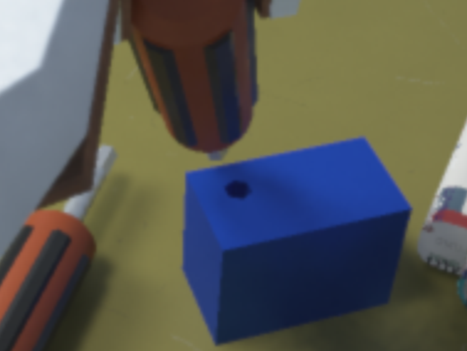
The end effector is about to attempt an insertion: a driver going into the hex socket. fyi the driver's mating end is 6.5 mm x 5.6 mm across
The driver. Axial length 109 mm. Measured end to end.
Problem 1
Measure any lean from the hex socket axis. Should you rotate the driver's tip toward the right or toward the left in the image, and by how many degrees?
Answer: Toward the left, 3°
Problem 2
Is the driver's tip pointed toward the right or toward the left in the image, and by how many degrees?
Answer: Toward the right, 3°
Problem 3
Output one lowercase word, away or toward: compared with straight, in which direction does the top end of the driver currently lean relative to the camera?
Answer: toward
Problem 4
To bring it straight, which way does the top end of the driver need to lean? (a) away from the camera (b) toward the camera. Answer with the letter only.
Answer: a
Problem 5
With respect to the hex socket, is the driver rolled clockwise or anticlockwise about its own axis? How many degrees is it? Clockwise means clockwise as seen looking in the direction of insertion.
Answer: Hard to tell from this view: probably between 11° clockwise and 22° anticlockwise. A closer look or another angle would help.
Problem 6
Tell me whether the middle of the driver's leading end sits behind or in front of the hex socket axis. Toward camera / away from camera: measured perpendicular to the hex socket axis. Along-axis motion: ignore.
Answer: Behind
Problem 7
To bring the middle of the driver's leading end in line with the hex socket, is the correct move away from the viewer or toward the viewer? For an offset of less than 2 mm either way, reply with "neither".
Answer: Toward
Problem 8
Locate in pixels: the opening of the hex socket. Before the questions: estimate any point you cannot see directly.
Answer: (238, 189)
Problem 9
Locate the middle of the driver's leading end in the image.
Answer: (216, 150)
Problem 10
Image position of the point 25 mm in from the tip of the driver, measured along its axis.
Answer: (210, 124)
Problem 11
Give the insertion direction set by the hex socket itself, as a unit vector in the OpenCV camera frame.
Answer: [-0.05, 0.69, 0.72]
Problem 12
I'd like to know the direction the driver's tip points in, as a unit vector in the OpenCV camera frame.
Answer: [0.05, 0.17, 0.98]
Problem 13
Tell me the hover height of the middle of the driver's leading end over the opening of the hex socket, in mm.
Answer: 2 mm
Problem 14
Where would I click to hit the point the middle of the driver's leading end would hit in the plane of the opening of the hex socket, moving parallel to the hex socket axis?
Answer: (216, 155)
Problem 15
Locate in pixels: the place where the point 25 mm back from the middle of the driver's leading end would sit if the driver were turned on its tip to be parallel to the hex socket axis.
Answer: (221, 74)
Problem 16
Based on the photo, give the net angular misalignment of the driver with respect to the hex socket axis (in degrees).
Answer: 34°
